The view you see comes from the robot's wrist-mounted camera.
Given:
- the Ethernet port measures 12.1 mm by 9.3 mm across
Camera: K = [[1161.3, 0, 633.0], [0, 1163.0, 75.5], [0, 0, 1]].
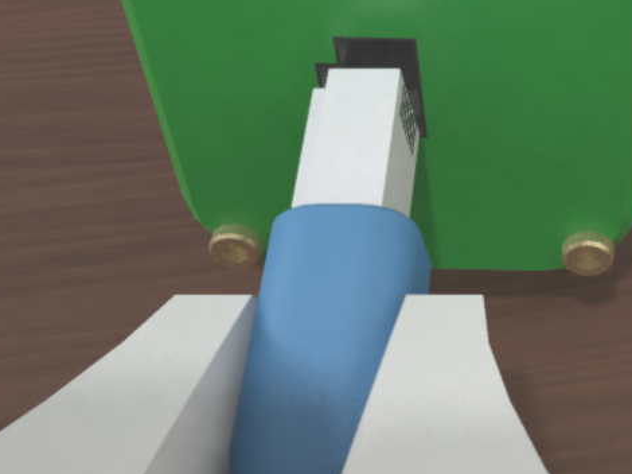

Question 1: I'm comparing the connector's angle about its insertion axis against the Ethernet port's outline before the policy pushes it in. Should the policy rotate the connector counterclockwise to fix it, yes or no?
No.
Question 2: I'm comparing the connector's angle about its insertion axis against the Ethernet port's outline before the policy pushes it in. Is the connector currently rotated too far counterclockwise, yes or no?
Yes.
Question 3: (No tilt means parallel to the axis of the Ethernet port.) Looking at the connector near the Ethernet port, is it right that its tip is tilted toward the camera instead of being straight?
Yes
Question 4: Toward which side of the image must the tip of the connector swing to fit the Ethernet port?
Right
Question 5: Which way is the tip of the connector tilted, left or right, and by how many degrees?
Left, 5 degrees
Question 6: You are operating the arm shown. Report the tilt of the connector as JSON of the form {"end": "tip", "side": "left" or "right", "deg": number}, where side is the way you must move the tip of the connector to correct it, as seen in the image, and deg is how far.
{"end": "tip", "side": "right", "deg": 5}
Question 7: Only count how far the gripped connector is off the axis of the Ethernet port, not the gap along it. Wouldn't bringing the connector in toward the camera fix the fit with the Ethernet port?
No
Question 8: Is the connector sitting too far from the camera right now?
No
